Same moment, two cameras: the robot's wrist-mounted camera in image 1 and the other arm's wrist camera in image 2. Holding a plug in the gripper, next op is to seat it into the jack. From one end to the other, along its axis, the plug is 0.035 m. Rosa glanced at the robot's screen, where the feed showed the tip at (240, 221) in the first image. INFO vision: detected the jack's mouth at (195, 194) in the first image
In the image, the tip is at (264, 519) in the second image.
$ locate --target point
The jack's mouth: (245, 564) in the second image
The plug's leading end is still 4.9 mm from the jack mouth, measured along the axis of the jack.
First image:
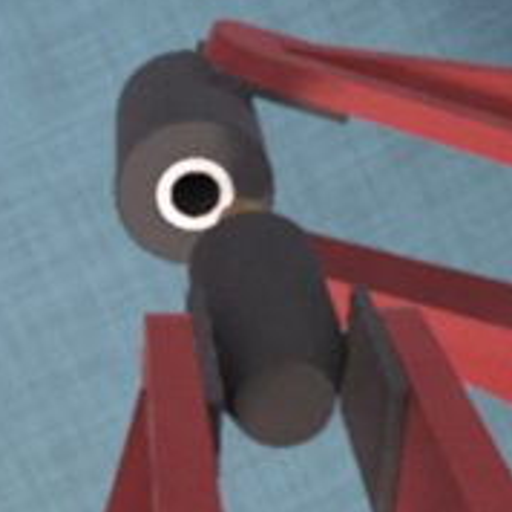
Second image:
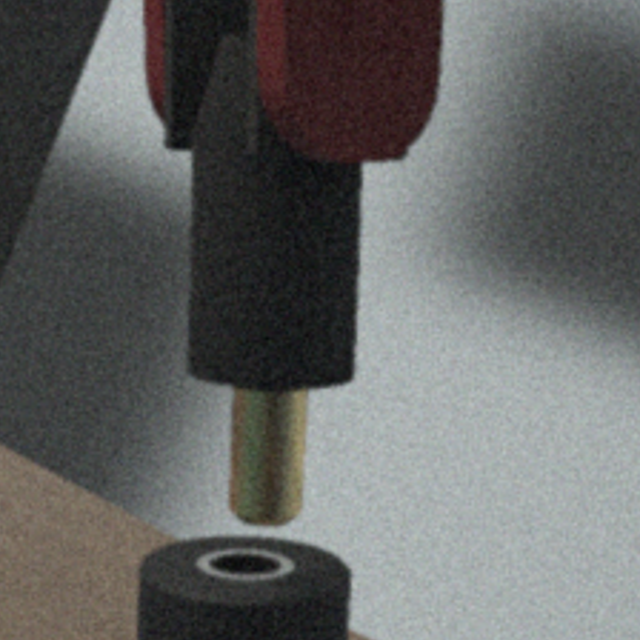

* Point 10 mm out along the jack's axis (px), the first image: (200, 234)
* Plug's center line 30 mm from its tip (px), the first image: (277, 372)
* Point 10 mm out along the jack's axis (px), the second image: (249, 440)
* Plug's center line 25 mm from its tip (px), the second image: (276, 179)
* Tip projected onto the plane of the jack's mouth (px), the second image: (261, 582)
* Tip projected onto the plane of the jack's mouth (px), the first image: (237, 201)

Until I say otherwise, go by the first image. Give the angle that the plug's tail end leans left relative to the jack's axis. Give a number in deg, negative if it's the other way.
-1

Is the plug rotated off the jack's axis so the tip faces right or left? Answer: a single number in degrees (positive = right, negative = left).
-1

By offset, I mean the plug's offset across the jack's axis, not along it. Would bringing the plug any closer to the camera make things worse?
No

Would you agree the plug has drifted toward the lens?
No

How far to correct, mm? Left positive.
4 mm

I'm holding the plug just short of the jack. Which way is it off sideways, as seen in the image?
Right.

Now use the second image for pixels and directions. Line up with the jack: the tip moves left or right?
Left
